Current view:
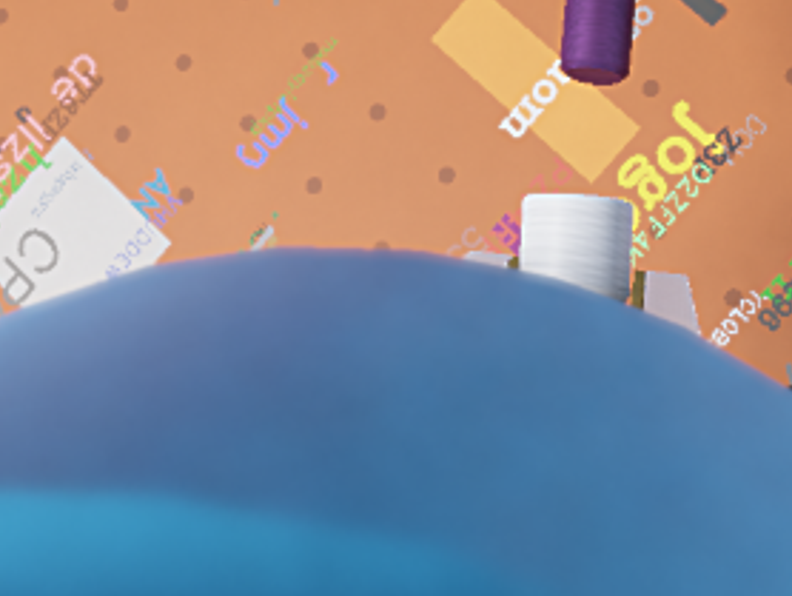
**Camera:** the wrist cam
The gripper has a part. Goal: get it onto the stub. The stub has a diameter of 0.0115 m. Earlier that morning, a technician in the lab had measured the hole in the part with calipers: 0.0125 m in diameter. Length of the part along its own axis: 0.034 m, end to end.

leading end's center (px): (579, 201)
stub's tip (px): (593, 76)
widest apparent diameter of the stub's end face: 58 px
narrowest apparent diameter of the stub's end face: 17 px
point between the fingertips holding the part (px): (574, 310)
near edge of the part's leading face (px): (579, 194)
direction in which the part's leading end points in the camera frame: [0.06, -1.00, 0.03]
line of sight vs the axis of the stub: 73°
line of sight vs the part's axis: 83°
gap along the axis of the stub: 21.0 mm
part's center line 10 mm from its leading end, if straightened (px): (573, 263)
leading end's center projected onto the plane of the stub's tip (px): (591, 72)

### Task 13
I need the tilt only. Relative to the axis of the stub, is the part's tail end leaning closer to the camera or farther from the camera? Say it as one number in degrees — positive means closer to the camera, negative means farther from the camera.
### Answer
-3
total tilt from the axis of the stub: 4°
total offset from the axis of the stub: 2.0 mm
